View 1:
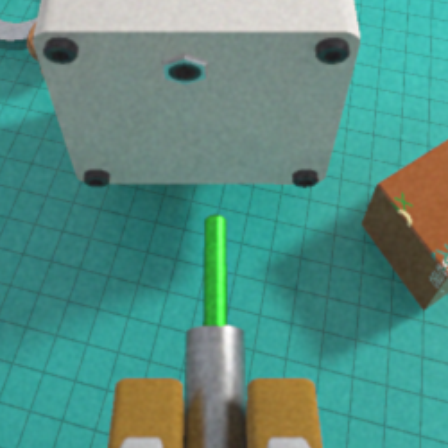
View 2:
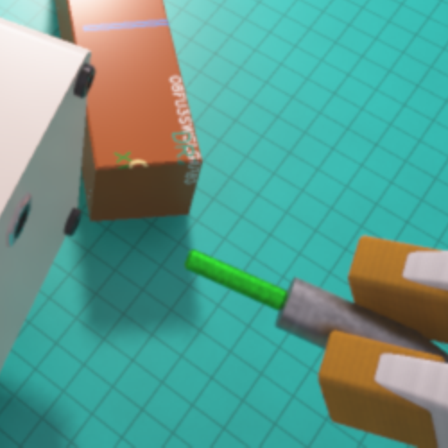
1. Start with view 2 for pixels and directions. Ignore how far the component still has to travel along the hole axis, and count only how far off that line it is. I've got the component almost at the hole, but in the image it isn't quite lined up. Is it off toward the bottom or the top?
top

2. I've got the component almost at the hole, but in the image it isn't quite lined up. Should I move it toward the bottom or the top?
bottom

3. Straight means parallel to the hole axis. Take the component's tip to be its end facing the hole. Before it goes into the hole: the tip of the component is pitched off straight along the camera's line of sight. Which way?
Toward the lens

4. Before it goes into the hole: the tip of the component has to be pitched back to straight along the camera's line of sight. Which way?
Away from the lens

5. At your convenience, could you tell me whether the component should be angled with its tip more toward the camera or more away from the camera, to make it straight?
Away

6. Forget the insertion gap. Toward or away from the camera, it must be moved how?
Toward the camera
